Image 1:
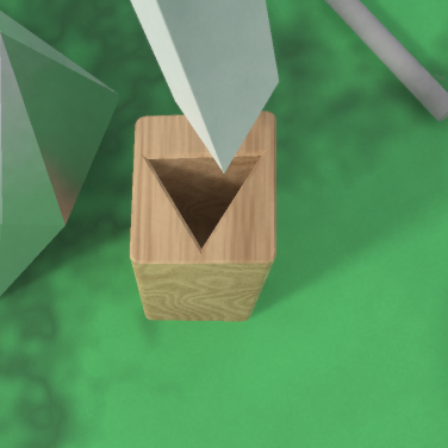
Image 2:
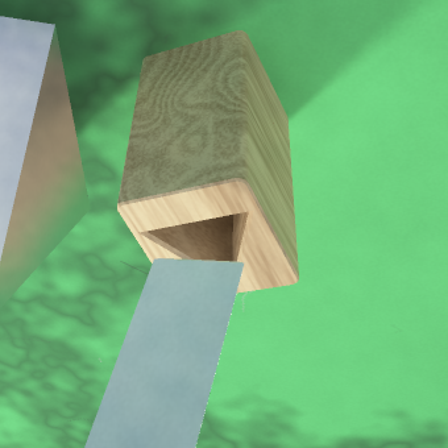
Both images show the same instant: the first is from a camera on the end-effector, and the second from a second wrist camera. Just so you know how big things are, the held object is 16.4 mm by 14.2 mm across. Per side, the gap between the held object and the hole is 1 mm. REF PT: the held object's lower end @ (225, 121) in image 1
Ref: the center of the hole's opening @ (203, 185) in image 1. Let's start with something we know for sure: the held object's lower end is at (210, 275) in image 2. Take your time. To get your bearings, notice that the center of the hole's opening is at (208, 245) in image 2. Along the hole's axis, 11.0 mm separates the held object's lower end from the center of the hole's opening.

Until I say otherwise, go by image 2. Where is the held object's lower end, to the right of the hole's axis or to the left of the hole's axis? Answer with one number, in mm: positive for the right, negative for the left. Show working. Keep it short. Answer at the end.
Leading end at (210, 275), hole at (208, 245)
Gap along the axis ≈ 11.0 mm
Pushed straight in, it lands at (212, 221)
Its miss has a component of 3.2 px to the right
Scale that way ≈ 5.67 px/mm
Offset = 3.2 / 5.67 = 0.6 mm
So: 0.6
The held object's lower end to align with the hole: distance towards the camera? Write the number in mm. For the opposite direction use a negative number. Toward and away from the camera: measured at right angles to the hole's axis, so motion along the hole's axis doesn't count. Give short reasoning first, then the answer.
Image 2: leading end at (210, 275), hole at (208, 245)
Image 1: leading end at (225, 121), hole at (203, 185)
Let g be the gap along the axis, d the offset away from image 2's camera, and s the offset to the right in image 2
s ≈ 0.6 mm
In image 2 it looks 4.6 mm out along the axis: 0.78 g + 0.62 d = 4.6
In image 1 it looks 10.0 mm out along the axis: 0.43 g - 0.83 d - 0.34 s = 10.0
Solving: g = 11.1 mm, d = -6.5 mm
So: -6.5
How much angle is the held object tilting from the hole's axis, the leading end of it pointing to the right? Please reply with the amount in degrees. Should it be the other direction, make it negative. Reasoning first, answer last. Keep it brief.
Leading end at (210, 275)
20 mm back along its center line: (174, 395)
If it were straight, that would be at (205, 396)
The difference has a component of 31.1 px to the left
At about 7.05 px/mm, that's 31.1 / 7.05 = 4.4 mm
Its rear end leans asin(4.4 / 20) = 13° that way, so its leading end points to the right
So: 13
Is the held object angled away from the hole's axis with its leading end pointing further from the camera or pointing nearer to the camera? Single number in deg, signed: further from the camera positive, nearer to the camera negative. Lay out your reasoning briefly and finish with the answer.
If it were straight, the held object would be seen about 53° from end-on
It's seen about 59° from end-on
Its rear end leans 59 - 53 = 6° further from the camera, so its leading end points nearer to the camera
So: -6
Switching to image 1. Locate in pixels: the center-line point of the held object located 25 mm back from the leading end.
(189, 11)
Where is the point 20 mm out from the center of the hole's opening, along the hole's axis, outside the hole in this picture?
(207, 123)
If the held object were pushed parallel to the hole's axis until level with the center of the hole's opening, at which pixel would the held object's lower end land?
(221, 155)
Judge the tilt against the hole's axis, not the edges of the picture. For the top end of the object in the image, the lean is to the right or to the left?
left
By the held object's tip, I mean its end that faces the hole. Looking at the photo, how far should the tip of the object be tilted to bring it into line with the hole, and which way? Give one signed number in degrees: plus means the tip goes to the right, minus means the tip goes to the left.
-14°
